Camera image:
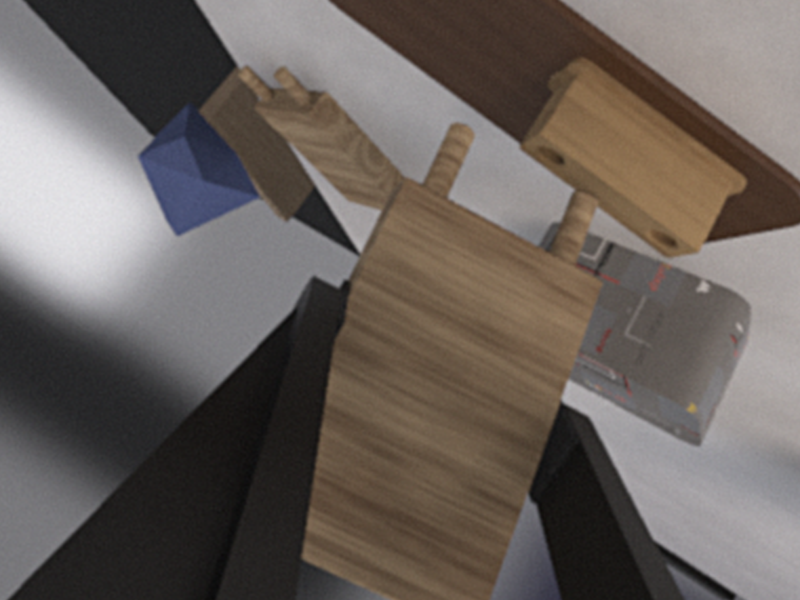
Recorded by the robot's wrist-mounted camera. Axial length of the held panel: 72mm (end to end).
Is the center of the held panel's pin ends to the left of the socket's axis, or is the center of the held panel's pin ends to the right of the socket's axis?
Left
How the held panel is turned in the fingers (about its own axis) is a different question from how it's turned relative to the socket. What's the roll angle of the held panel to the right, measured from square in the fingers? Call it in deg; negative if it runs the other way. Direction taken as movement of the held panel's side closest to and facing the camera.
-1
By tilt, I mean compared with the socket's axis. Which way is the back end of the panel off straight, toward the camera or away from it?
Away from the camera, by 2°.
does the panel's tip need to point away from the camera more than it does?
yes
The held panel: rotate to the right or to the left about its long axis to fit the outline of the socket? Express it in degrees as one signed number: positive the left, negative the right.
1
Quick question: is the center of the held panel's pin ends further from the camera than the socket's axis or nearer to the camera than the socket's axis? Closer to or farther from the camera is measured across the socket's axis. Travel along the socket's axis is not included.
Nearer
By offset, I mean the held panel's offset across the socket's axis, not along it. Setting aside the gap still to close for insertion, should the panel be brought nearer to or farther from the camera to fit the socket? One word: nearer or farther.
farther
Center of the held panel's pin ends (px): (525, 161)
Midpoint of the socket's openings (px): (606, 198)
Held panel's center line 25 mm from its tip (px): (472, 287)
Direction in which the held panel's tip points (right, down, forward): [0.42, -0.85, 0.32]
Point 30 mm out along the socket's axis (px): (526, 337)
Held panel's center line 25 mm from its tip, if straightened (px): (453, 275)
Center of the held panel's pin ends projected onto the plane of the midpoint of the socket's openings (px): (536, 144)
